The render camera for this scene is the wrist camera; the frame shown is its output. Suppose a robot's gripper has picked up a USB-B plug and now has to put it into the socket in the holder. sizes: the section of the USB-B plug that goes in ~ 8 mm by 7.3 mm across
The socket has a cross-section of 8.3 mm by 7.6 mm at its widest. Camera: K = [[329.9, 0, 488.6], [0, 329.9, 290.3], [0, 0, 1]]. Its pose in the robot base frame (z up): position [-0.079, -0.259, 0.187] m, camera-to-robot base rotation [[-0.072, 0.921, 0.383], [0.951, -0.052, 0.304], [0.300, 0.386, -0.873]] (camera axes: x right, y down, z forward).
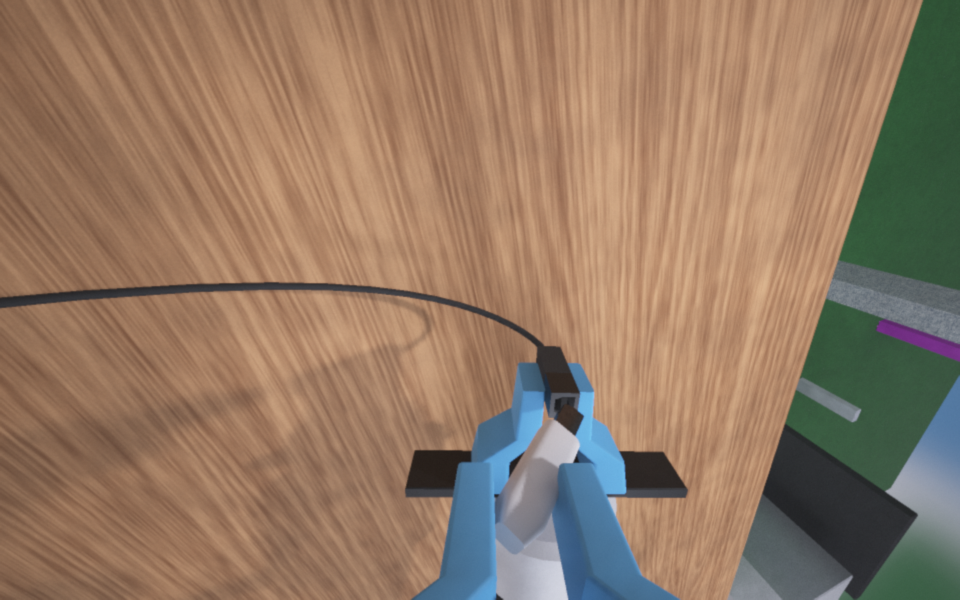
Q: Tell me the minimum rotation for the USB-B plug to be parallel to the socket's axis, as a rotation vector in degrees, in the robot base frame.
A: [-31, -2, -2]
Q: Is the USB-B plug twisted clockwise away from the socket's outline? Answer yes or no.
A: Yes
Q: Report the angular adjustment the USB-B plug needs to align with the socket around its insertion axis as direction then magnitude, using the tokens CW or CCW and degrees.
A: CCW 25.3
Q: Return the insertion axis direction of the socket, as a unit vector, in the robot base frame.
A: [0.03, 0.29, -0.96]
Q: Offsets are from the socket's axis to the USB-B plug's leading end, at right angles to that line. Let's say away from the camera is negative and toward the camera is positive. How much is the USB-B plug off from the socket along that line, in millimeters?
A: +3.1 mm
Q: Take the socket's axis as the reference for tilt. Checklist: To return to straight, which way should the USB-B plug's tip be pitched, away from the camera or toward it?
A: The tip should be pitched 11.8° toward the camera.
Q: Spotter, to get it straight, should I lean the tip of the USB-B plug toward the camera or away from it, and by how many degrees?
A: Toward the camera, 11.8°
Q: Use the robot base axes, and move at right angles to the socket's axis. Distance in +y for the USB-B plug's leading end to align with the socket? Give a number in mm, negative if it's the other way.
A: 0.5
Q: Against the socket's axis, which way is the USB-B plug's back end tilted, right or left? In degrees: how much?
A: 29.3 deg left
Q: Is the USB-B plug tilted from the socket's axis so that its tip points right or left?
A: Right
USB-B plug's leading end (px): [569, 414]
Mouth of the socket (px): [564, 405]
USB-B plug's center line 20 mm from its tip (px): [549, 454]
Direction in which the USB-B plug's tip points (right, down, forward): [0.51, -0.30, 0.81]
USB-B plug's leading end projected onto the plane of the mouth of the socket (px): [564, 398]
